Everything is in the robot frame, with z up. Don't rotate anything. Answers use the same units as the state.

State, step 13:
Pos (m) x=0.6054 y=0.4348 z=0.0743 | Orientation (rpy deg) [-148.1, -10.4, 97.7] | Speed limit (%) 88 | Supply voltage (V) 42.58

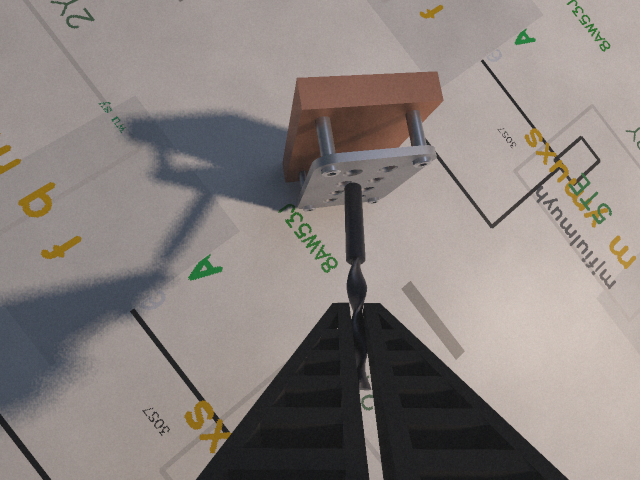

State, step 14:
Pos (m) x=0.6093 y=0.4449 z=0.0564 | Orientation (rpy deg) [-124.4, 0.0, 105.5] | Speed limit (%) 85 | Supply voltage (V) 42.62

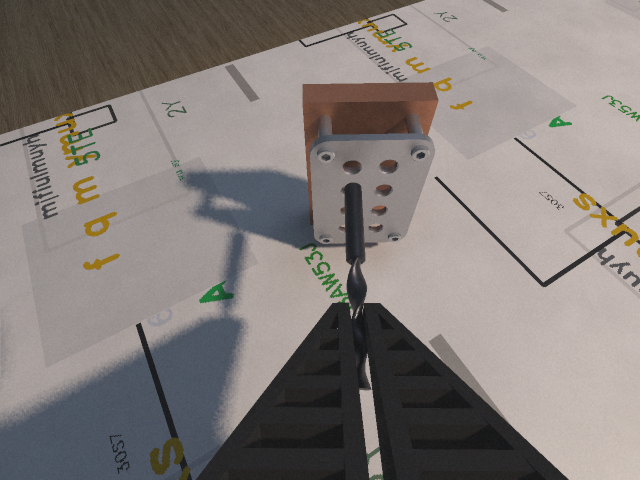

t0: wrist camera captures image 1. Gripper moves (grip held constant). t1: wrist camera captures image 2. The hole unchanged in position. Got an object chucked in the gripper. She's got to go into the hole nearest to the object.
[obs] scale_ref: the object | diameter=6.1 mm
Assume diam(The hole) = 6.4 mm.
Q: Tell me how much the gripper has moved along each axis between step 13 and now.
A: x=0.0039 y=0.0101 z=-0.0179
